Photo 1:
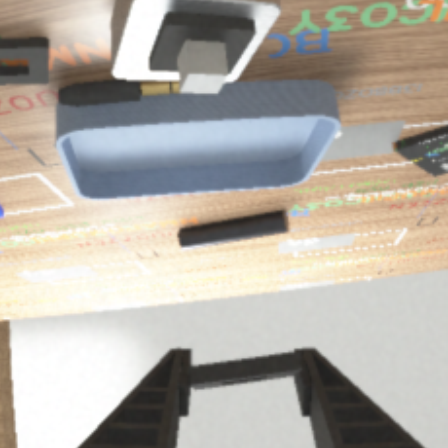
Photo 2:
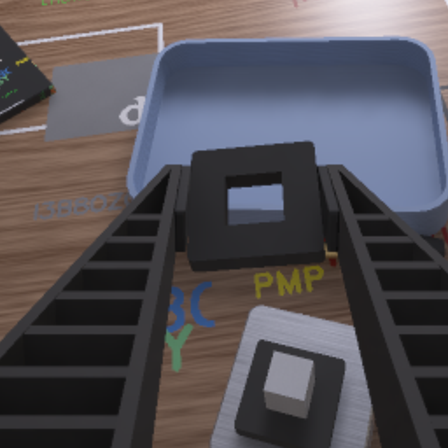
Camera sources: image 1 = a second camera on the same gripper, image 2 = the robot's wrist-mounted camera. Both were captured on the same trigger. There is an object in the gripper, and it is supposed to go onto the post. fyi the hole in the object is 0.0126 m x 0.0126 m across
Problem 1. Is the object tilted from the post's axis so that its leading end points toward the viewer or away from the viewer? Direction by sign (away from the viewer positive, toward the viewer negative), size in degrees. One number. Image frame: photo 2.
2
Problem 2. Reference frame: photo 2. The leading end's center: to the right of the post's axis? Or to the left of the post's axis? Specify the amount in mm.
3 mm left
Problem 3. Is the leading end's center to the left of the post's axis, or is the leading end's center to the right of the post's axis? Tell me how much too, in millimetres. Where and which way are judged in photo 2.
3 mm left
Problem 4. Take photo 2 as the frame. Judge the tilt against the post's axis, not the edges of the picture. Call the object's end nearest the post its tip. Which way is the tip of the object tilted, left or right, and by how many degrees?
Right, 2 degrees
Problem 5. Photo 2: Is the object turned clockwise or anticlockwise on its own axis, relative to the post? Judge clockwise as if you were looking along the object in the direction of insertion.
Anticlockwise
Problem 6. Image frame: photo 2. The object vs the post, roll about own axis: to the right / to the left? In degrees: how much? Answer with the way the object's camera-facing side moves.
17° right
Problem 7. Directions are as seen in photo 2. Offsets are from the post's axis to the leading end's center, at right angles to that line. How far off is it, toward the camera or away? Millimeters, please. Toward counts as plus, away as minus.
+2 mm
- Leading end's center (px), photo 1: [242, 363]
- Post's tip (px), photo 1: [203, 84]
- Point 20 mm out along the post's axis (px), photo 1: [209, 144]
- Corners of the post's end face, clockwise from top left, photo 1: [189, 73], [228, 75], [217, 93], [179, 92]
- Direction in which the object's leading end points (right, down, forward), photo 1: [-0.14, -0.95, 0.27]
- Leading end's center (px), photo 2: [256, 210]
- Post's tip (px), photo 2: [288, 375]
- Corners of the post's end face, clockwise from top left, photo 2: [274, 351], [313, 360], [304, 400], [263, 390]
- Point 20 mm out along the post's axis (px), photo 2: [284, 342]
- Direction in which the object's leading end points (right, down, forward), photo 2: [0.14, 0.72, 0.68]
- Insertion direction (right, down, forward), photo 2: [0.10, 0.75, 0.66]
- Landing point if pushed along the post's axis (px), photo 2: [279, 382]
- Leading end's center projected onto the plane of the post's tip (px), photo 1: [212, 80]
